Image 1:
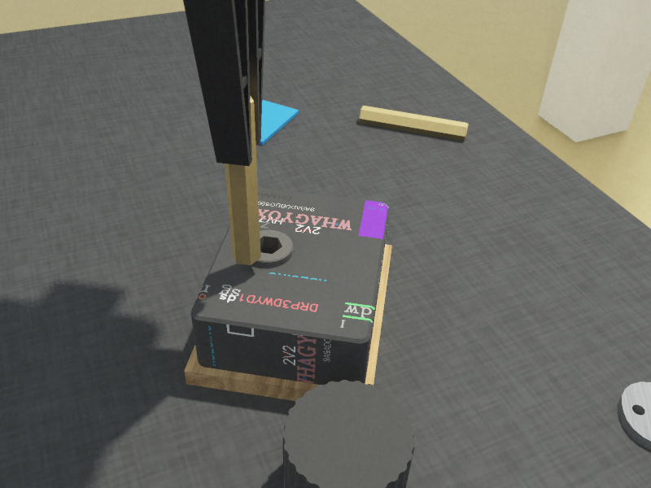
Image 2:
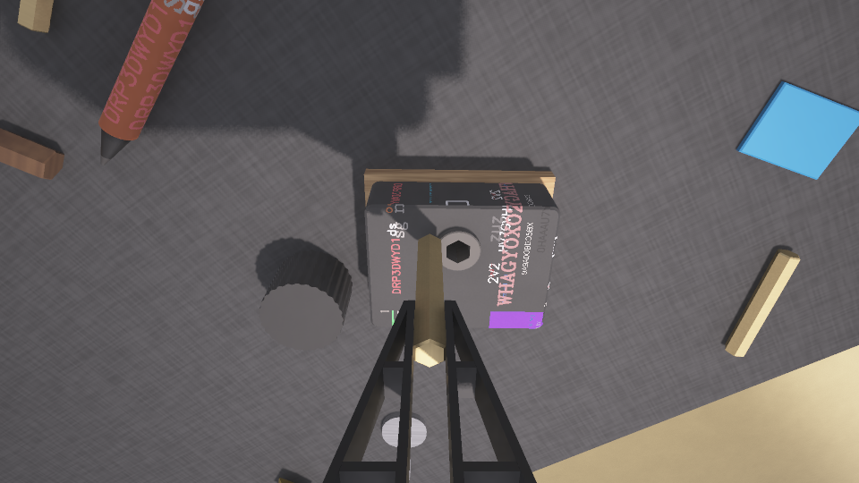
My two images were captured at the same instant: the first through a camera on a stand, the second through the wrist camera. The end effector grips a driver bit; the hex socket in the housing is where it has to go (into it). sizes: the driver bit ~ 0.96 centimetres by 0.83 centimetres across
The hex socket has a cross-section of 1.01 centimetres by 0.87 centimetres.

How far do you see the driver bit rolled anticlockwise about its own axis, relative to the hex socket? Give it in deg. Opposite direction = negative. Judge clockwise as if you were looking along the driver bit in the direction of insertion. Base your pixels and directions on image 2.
1
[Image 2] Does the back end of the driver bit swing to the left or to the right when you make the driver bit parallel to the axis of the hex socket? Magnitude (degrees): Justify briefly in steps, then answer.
Tip at (429, 244)
50 mm back along its center line: (429, 334)
If it were straight, that would be at (429, 334)
The difference has a component of 0.0 px to the left
At about 3.7 px/mm, that's 0.0 / 3.7 = 0.0 mm
Its back end leans asin(0.0 / 50) = 0° that way
Answer: 0°
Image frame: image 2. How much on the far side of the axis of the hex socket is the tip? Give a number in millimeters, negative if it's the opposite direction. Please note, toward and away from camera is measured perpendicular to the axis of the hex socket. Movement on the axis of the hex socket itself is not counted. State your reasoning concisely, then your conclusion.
Image 2: tip at (429, 244), hex socket at (458, 251)
Image 1: tip at (246, 257), hex socket at (268, 244)
Let g be the gap along the axis, d the offset away from image 2's camera, and s the offset to the right in image 2
s ≈ -10.4 mm
In image 2 it looks -3.7 mm out along the axis: 0.5 g + 0.86 d + 0.05 s = -3.7
In image 1 it looks -3.8 mm out along the axis: 0.76 g - 0.11 d + 0.64 s = -3.8
Solving: g = 3.0 mm, d = -5.4 mm
Answer: -5.4
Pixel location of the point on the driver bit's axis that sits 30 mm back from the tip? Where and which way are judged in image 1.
(241, 181)
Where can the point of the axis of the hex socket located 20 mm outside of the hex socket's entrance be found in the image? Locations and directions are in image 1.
(266, 197)
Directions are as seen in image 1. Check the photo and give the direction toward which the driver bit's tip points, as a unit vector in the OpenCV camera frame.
[-0.03, 0.76, 0.65]
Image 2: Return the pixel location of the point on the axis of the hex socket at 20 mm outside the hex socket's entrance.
(461, 281)
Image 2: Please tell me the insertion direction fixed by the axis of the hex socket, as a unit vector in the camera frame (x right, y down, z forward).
[0.00, -0.46, 0.89]
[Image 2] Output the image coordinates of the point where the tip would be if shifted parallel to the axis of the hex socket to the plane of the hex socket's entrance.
(429, 240)
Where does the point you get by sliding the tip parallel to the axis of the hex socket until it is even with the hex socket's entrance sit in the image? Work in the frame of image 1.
(247, 263)
